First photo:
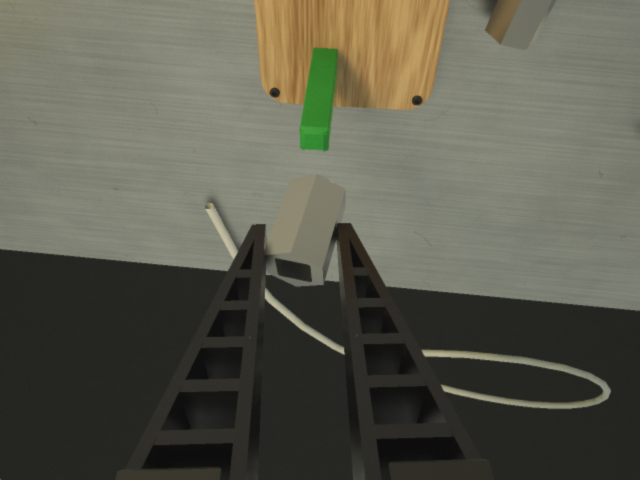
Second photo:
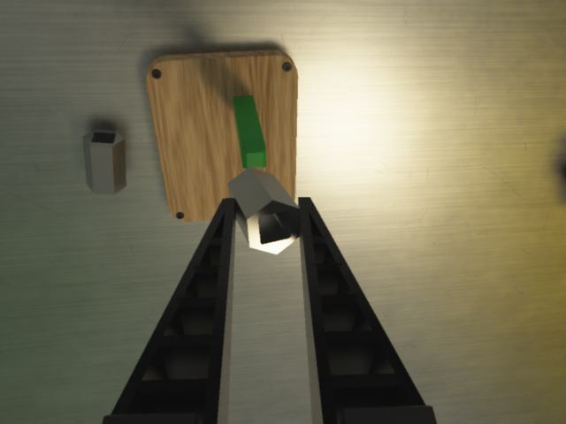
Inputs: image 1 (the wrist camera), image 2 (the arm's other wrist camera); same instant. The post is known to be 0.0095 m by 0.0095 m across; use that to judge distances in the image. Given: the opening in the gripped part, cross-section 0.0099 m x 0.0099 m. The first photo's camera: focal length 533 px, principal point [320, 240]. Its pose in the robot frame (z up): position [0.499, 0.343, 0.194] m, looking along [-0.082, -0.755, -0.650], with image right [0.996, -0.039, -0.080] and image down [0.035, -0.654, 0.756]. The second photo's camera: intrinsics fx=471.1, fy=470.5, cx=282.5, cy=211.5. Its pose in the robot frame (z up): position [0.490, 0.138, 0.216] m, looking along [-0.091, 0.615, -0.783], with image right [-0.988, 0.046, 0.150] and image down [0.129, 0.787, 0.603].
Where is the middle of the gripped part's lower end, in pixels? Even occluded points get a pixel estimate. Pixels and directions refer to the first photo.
[318, 193]
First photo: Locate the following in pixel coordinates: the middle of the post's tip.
[313, 142]
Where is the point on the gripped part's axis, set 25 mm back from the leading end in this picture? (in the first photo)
[295, 264]
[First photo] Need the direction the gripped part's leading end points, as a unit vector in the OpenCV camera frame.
[0.25, -0.82, 0.51]
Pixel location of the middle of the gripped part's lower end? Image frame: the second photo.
[251, 191]
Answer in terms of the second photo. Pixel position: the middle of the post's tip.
[254, 159]
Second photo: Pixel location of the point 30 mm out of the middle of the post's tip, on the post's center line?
[263, 205]
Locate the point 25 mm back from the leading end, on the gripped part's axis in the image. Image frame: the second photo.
[273, 225]
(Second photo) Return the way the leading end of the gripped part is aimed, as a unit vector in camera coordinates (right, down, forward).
[-0.31, -0.45, 0.84]
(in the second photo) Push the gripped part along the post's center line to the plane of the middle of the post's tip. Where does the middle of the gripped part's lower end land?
[246, 158]
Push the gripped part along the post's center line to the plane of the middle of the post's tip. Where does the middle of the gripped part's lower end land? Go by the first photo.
[324, 145]
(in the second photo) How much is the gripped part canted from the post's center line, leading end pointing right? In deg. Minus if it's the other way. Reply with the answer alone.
-11
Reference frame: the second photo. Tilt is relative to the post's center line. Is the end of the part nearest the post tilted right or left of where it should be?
left
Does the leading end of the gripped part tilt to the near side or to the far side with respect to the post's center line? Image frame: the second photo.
far side
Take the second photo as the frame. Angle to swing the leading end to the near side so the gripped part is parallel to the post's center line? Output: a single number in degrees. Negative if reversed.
8
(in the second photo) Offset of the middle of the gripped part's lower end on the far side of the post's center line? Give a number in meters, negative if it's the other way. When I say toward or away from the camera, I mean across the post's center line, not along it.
-0.001
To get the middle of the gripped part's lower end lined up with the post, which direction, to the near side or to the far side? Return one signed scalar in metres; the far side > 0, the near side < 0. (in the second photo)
0.001
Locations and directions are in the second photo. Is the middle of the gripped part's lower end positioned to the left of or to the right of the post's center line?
left
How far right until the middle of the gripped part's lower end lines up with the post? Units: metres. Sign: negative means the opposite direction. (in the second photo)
0.003
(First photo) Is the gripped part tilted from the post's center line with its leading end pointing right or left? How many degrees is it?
right, 9°
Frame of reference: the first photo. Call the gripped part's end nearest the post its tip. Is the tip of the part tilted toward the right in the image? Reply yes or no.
yes
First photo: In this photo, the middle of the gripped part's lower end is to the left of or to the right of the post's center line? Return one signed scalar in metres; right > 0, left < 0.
0.003
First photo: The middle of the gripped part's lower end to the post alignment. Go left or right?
left
